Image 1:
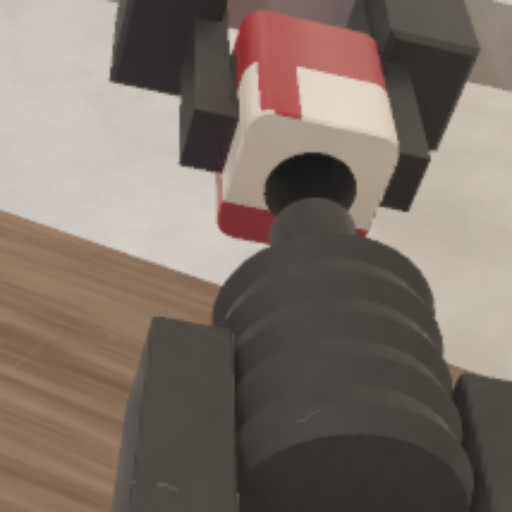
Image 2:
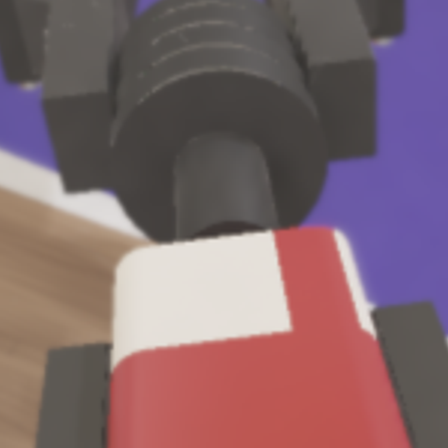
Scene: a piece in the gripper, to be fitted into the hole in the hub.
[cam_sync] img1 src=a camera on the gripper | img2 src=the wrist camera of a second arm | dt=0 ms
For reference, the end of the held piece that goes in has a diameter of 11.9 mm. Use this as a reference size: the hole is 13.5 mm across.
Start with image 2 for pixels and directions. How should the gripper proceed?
It's lined up and straight, so guide it straight in.
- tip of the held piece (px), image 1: (312, 231)
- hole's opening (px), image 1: (310, 191)
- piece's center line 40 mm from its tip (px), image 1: (336, 439)
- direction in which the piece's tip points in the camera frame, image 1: [-0.02, -0.64, 0.77]
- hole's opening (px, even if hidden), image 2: (234, 326)
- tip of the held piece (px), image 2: (231, 262)
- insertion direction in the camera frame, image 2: [0.08, 0.58, -0.81]
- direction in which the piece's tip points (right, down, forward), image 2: [0.08, 0.58, -0.81]
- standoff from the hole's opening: 10.4 mm
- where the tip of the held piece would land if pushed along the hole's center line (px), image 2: (239, 323)
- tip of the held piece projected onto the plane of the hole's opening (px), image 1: (307, 188)
